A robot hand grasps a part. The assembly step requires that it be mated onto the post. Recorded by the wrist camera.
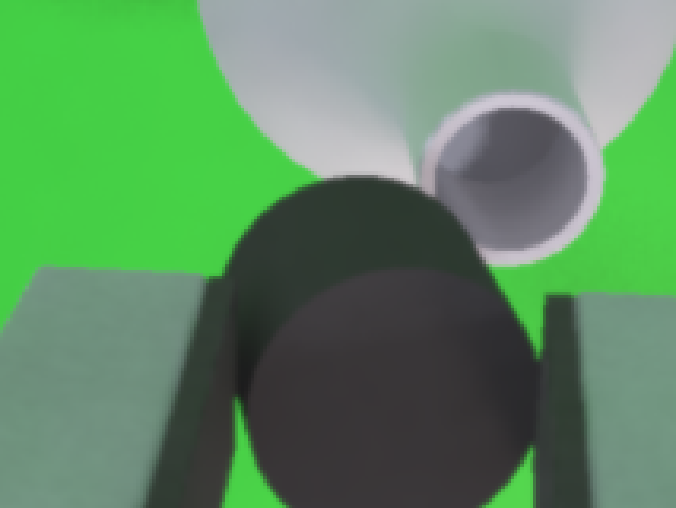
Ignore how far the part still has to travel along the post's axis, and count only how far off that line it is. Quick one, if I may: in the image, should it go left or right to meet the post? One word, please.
right

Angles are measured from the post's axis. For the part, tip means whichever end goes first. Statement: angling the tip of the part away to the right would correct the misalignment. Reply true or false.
true

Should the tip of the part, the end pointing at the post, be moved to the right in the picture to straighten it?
Yes
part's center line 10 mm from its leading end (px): [380, 369]
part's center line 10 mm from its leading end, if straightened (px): [359, 375]
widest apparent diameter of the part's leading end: 269 px
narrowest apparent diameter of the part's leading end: 242 px
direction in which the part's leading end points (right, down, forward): [-0.22, -0.32, 0.92]
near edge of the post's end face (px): [494, 93]
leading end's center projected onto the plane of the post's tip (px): [343, 226]

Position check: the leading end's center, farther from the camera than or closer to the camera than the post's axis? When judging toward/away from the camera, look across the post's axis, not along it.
farther
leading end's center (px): [351, 299]
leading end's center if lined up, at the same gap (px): [533, 249]
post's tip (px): [511, 180]
